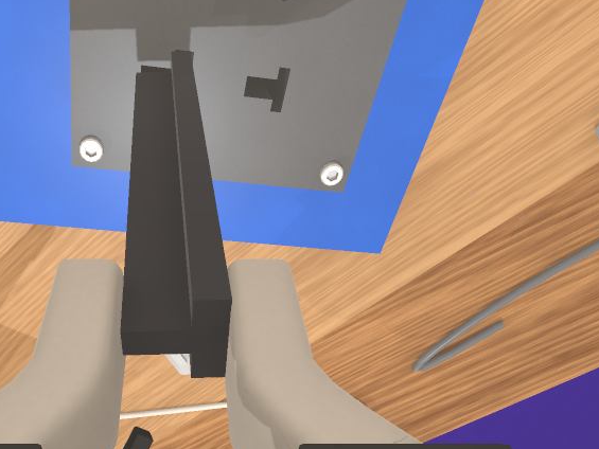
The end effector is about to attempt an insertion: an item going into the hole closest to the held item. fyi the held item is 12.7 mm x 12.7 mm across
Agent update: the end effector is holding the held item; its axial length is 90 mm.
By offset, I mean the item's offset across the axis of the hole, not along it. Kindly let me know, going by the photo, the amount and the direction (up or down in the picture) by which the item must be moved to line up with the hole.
Down, 2 mm
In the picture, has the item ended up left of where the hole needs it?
Yes
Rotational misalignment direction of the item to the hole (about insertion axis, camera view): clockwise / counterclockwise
counterclockwise
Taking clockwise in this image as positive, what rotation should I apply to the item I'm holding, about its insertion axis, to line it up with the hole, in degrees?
+7.0°
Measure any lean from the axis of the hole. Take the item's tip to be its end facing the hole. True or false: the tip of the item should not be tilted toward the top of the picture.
True
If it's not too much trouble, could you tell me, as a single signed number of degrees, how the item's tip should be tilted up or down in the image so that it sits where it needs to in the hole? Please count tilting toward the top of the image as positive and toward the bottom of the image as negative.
-4.0°
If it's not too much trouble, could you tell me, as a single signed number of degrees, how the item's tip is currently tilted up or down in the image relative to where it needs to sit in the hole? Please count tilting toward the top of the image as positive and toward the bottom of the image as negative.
+4.0°
